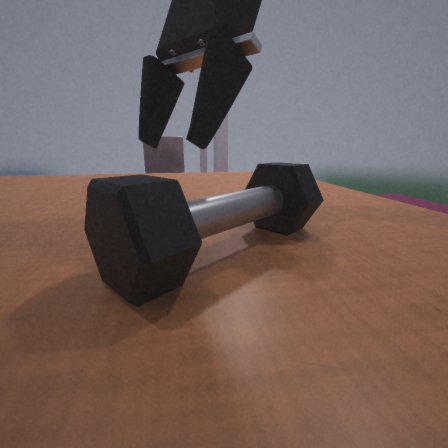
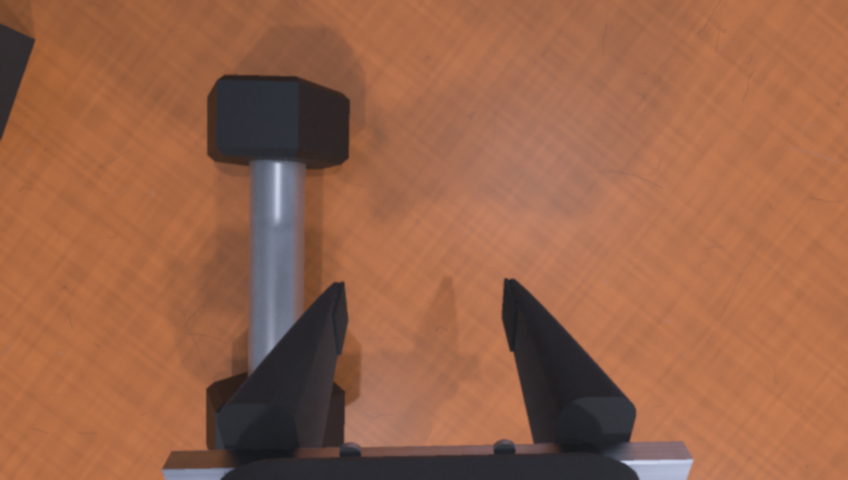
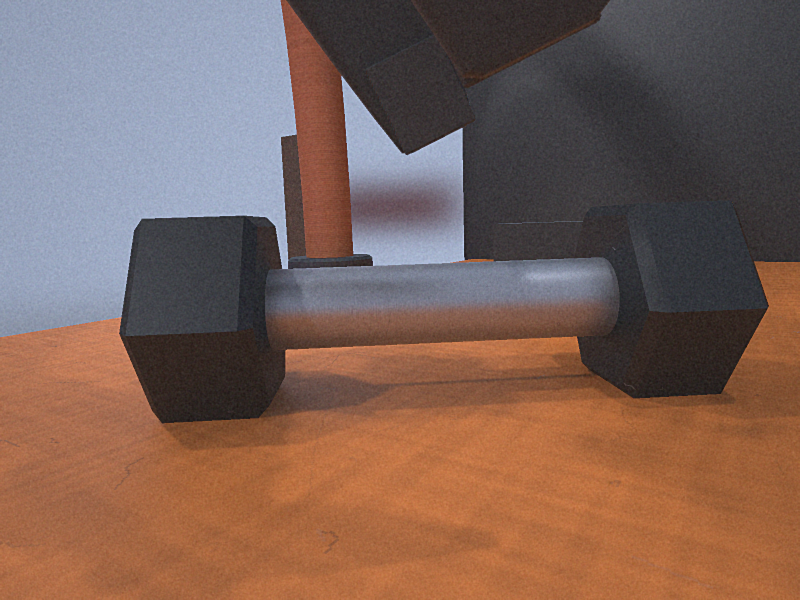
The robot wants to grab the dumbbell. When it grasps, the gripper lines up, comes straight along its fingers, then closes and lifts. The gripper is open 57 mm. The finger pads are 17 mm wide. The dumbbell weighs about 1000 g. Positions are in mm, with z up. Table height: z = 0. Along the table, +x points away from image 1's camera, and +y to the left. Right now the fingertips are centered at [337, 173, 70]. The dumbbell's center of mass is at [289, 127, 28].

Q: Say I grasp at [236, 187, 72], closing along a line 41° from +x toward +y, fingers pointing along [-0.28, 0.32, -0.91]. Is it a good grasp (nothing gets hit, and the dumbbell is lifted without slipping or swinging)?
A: No.
